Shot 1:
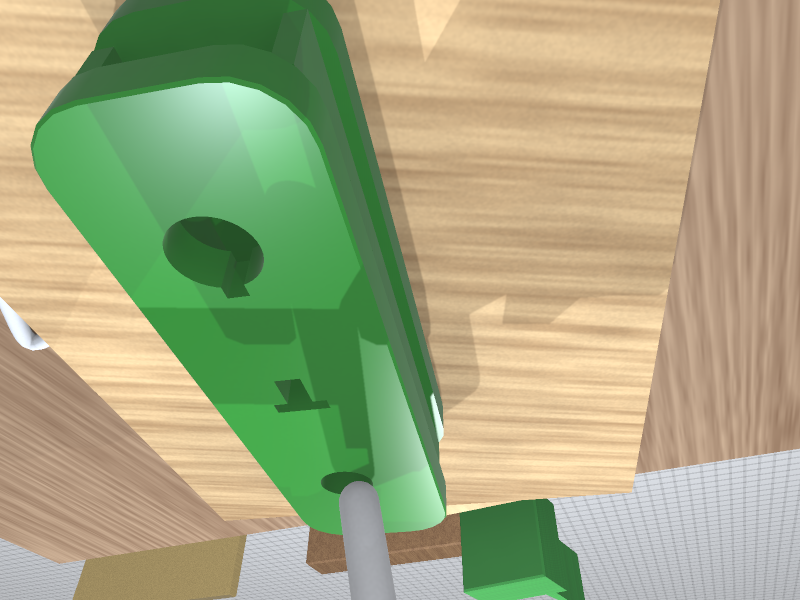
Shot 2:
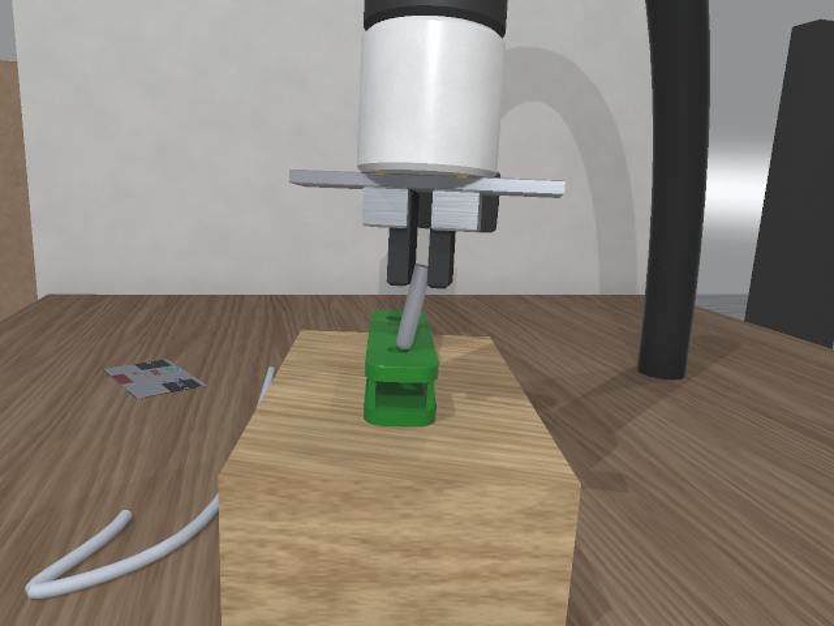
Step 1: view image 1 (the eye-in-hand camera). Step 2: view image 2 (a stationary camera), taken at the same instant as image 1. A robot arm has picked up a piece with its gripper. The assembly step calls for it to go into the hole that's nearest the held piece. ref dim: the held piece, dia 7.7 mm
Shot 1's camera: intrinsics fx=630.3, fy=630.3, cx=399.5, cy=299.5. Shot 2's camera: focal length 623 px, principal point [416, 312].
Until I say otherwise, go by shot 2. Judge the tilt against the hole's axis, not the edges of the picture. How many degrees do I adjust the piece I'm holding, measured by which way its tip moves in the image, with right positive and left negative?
11°
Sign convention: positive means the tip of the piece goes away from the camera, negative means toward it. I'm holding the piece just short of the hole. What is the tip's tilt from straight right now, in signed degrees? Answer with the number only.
2
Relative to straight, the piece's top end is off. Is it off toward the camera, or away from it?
toward
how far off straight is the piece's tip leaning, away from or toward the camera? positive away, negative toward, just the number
+2°
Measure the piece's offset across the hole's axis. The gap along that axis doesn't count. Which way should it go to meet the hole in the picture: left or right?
Left
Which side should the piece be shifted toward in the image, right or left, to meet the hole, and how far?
Left, 2 mm
